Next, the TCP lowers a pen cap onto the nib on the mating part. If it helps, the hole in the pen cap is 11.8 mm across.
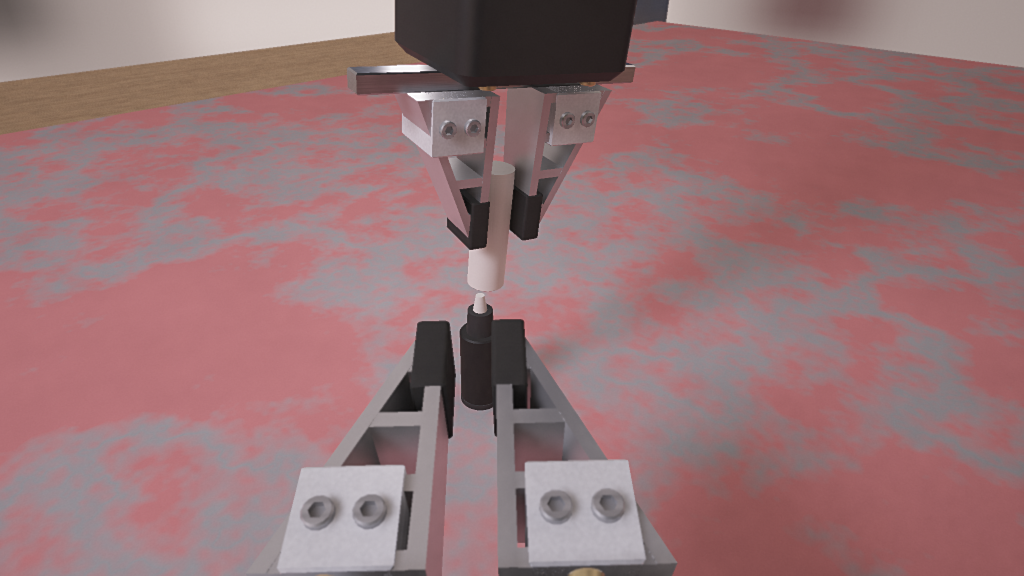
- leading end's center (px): (485, 282)
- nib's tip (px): (480, 295)
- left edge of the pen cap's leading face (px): (467, 281)
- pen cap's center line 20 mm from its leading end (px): (489, 234)
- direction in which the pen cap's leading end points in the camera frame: [-0.09, 0.85, 0.51]
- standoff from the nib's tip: 8 mm
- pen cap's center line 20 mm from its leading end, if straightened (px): (485, 234)
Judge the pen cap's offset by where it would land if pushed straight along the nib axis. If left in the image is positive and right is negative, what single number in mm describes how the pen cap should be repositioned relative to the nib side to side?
+2 mm
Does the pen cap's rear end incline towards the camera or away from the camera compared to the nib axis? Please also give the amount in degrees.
0°
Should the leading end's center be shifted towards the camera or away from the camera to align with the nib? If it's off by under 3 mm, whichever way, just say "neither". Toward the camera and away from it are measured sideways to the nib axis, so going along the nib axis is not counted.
away
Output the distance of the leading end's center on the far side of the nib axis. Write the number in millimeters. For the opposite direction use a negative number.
-4
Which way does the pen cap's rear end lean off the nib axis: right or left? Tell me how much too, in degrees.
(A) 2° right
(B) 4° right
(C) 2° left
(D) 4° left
B
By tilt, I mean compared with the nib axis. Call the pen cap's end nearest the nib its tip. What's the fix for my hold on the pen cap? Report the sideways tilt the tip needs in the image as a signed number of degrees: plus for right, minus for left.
4°
